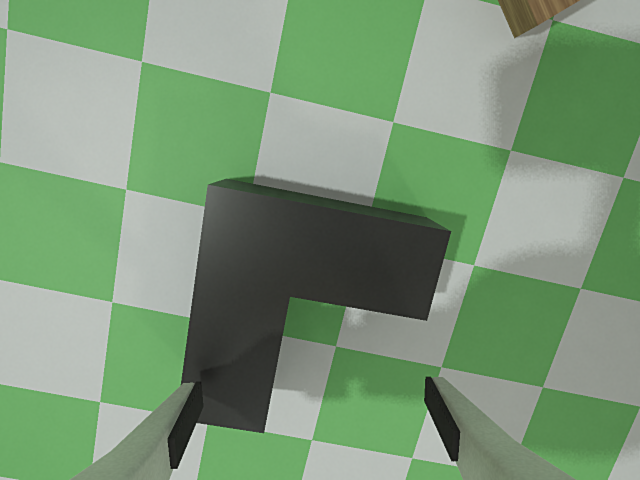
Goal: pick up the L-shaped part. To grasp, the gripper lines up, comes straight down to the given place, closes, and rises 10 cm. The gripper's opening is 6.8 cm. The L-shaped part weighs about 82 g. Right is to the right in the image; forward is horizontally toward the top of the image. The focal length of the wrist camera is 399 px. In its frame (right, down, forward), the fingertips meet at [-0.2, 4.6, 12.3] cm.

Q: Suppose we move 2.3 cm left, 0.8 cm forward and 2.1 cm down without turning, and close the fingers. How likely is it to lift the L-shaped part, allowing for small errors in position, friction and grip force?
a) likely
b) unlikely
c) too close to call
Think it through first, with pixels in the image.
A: Open fingertips: [152, 339] and [345, 335]
Their height above the table: 1.1 cm
Way in: clear.
The fingers overlap it by 1.5 cm from their tips.
Width at the pads: 3.0 cm
Once gripped, the pads press on it about 10° from head-on.
Weight: about 82 g
Center of mass: [286, 285], 2.6 cm horizontally from the middle of where it's gripped
The pads can hold that.
Answer: a
